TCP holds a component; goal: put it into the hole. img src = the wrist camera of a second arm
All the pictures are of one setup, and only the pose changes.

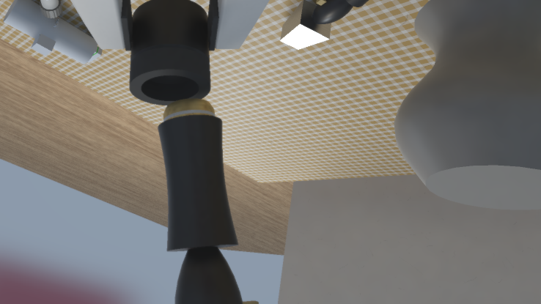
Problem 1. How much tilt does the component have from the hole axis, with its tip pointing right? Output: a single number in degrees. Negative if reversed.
-5

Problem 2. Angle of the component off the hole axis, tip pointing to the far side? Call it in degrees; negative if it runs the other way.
-4

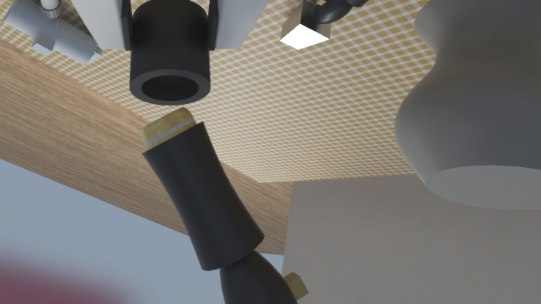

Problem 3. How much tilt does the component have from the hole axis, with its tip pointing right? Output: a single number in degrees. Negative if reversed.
-28

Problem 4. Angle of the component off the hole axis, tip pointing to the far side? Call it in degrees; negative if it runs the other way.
-20

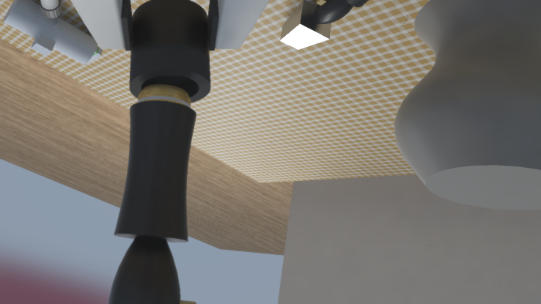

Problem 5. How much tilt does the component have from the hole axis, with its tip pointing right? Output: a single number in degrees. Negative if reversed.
5

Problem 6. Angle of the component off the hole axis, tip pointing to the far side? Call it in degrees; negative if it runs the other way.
-4

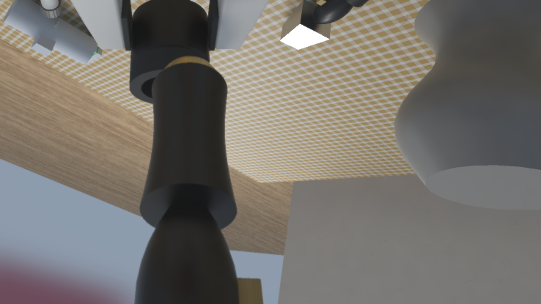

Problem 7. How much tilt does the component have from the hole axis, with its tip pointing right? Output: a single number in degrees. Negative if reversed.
2

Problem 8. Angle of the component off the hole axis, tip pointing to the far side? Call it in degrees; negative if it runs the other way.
20

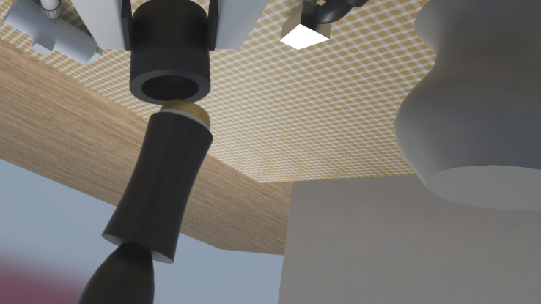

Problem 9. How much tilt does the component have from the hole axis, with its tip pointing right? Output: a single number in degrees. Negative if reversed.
19

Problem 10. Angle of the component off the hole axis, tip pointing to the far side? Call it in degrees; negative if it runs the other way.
3

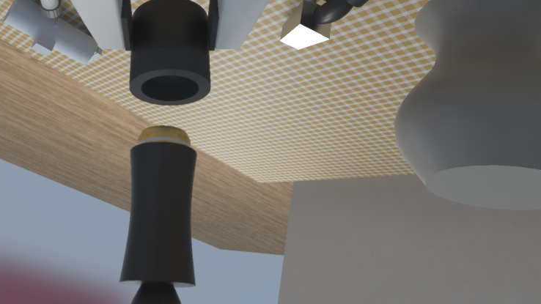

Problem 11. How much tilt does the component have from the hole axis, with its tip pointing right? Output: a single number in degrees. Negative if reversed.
2

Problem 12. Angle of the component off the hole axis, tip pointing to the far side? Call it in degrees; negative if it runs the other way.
2

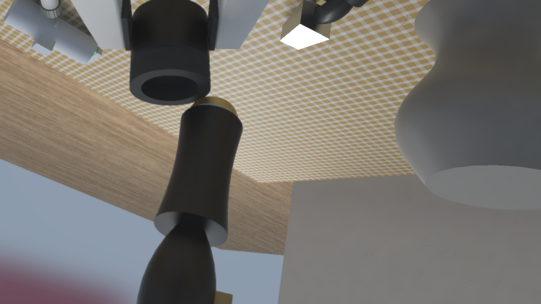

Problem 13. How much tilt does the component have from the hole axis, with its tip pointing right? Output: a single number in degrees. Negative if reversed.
12

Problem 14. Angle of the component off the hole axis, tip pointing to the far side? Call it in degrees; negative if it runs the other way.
16

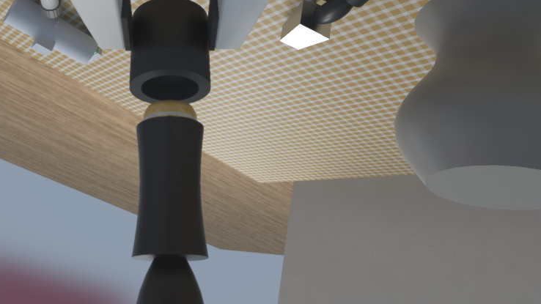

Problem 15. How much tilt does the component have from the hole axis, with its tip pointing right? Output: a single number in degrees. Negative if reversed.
0

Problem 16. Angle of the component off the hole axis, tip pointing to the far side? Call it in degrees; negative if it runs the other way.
0
